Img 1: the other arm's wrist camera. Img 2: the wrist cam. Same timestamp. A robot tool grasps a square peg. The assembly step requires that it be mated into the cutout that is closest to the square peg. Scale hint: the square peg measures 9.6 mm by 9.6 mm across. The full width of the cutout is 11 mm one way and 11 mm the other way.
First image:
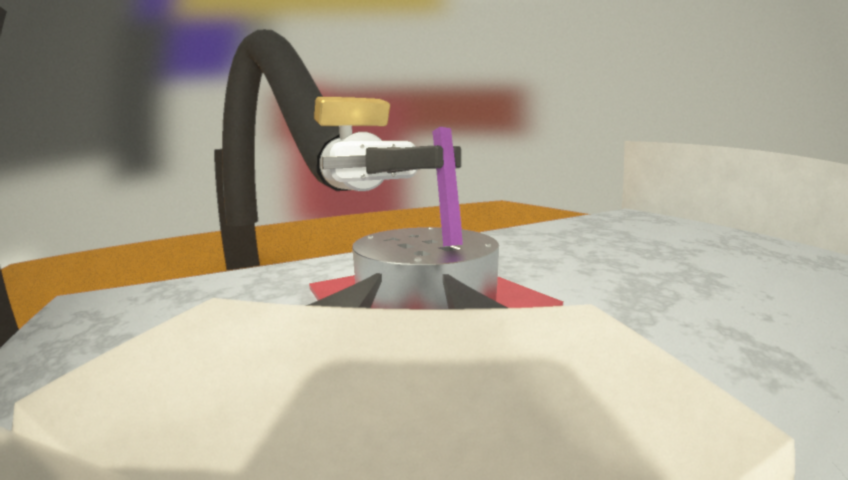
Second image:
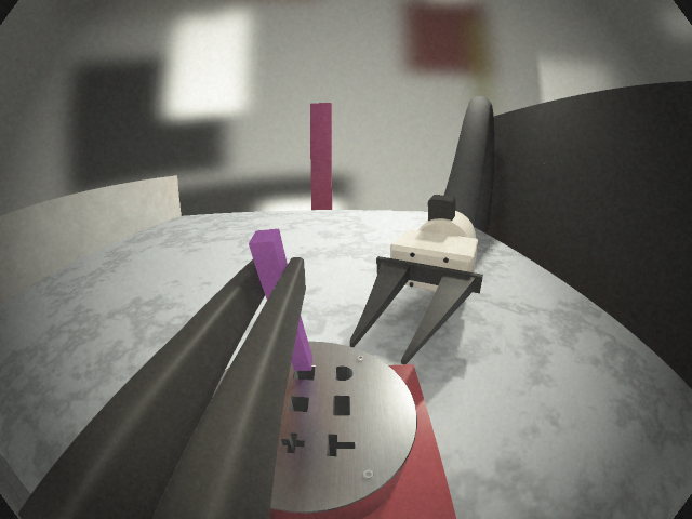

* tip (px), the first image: (452, 245)
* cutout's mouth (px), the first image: (448, 248)
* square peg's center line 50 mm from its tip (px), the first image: (446, 173)
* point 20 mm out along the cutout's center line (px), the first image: (448, 219)
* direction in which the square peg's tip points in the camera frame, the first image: [0.09, 1.00, -0.03]
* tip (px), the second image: (303, 363)
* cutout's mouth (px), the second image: (304, 372)
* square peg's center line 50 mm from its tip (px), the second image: (282, 301)
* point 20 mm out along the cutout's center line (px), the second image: (301, 345)
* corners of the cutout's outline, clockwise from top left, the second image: (296, 365), (315, 366), (313, 379), (293, 378)
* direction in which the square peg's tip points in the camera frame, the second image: [0.07, 0.82, 0.57]
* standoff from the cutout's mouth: 2.8 mm
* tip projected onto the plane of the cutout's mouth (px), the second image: (304, 367)
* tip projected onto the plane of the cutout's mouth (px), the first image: (452, 249)
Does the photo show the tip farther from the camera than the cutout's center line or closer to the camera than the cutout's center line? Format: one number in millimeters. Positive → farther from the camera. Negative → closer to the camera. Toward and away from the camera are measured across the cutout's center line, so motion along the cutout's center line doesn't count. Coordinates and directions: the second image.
4.3
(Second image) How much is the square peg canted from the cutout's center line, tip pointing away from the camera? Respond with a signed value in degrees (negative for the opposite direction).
13
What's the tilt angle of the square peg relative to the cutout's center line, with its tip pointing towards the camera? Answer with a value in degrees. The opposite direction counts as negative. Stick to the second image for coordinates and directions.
-13
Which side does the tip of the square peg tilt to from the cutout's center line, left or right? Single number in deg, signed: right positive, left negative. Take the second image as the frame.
7
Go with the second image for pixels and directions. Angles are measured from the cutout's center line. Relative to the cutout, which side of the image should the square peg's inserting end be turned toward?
Left
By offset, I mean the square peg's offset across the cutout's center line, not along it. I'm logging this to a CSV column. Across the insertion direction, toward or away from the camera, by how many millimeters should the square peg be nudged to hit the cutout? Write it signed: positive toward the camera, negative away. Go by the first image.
-3.0
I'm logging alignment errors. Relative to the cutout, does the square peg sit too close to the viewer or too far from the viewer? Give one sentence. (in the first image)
It sits too close to the viewer.
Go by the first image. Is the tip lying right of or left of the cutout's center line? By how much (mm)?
right, 3.1 mm
